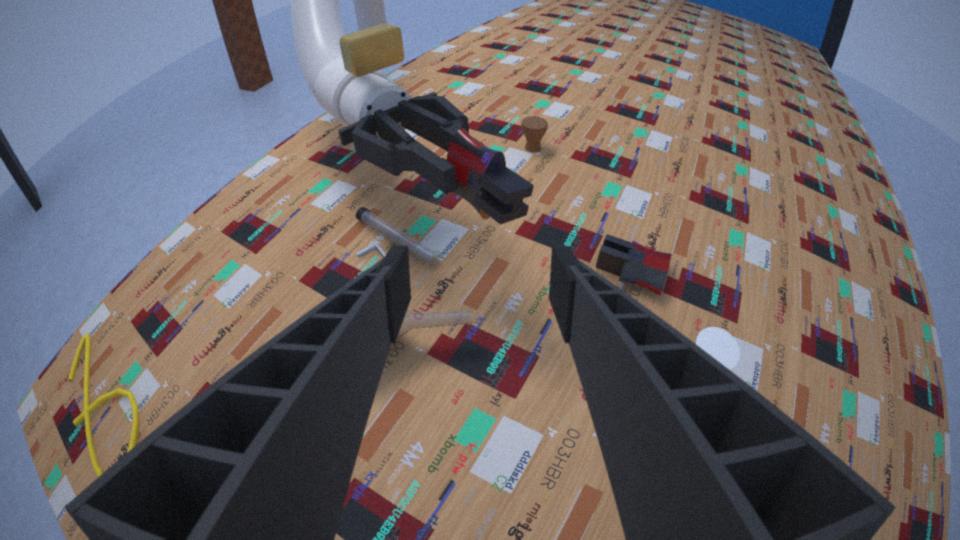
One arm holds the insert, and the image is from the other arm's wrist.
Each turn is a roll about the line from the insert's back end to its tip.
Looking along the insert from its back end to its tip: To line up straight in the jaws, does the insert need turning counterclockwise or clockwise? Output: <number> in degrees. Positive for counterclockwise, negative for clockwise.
-13
